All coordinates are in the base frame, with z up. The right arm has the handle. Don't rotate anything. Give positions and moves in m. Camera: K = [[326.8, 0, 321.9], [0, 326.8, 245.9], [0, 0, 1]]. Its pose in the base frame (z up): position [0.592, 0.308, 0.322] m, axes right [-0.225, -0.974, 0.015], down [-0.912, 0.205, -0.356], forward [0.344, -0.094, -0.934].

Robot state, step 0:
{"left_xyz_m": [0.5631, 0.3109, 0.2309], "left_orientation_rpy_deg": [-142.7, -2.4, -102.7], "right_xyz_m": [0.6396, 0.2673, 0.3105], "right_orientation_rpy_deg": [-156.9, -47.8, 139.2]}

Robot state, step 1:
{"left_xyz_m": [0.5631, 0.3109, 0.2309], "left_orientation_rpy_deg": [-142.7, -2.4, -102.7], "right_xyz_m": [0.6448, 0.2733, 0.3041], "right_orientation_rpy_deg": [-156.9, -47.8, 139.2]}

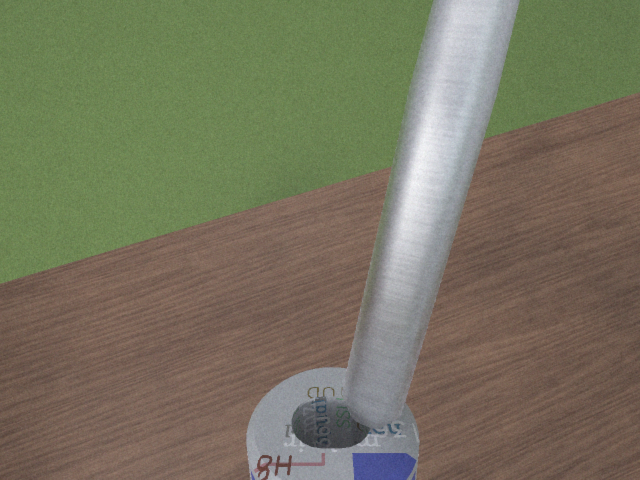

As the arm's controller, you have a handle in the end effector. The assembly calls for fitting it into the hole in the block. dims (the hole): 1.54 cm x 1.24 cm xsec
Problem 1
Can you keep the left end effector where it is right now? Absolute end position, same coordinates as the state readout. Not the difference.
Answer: [0.5631, 0.3109, 0.2309]
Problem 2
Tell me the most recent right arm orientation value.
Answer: [-156.9, -47.8, 139.2]
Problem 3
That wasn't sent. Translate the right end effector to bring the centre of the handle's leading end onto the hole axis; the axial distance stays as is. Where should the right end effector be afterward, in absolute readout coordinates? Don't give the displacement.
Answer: [0.6462, 0.2803, 0.3040]
